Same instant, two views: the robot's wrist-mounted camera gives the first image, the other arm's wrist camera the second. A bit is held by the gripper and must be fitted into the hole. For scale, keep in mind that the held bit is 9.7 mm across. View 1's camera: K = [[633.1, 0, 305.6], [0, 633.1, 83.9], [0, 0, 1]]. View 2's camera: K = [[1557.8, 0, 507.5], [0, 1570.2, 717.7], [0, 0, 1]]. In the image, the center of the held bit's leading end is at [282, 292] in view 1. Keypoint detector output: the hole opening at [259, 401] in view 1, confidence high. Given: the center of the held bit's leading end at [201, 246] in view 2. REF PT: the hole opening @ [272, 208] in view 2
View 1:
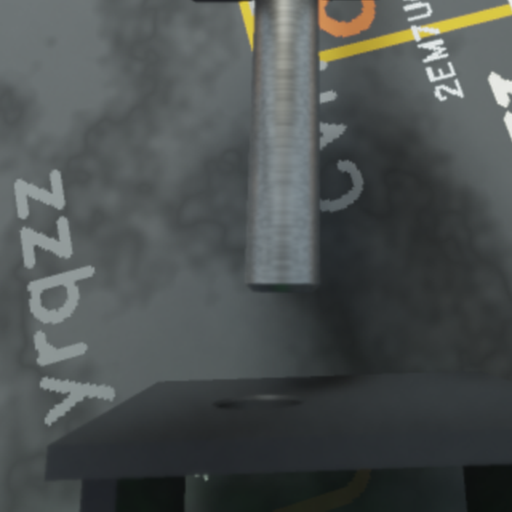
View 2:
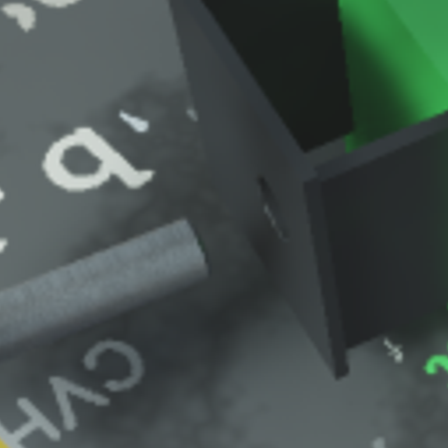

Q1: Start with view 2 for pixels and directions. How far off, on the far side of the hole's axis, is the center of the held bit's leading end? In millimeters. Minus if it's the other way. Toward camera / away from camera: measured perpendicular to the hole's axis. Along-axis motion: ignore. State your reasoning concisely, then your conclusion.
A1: View 2: leading end at [201, 246], hole at [272, 208]
View 1: leading end at [282, 292], hole at [259, 401]
Let g be the gap along the axis, d the offset away from view 2's camera, and s the offset downward in view 2
s ≈ 1.0 mm
In view 2 it looks 12.7 mm out along the axis: 0.98 g + 0.2 d = 12.7
In view 1 it looks 2.9 mm across the axis (right is positive): 0.7 d - 0.71 s = 2.9
Solving: g = 11.9 mm, d = 5.2 mm
Final answer: +5.2
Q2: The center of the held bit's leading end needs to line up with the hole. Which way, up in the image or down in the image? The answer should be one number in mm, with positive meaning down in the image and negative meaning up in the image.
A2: -1.0
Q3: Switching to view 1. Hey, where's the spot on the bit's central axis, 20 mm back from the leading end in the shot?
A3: [284, 139]
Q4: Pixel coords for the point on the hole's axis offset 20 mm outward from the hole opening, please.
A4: [259, 224]
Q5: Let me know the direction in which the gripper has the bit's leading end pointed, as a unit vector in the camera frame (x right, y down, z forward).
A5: [0.00, 0.95, -0.33]
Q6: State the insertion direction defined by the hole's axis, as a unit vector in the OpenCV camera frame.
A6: [0.03, 0.94, -0.33]
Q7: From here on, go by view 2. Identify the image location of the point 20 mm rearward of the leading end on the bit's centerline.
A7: [83, 293]
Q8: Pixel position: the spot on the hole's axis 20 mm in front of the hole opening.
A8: [155, 258]
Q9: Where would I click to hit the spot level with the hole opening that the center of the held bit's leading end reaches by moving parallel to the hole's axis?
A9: [269, 217]
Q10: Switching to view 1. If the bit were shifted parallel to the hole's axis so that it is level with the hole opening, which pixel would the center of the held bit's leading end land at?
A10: [284, 395]
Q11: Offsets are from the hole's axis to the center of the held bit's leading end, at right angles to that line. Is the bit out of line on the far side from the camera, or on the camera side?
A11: On the far side from the camera, 4.5 mm.
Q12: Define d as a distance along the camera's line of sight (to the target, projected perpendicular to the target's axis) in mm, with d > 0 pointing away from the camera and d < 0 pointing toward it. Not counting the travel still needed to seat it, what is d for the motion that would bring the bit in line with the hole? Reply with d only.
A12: -4.5
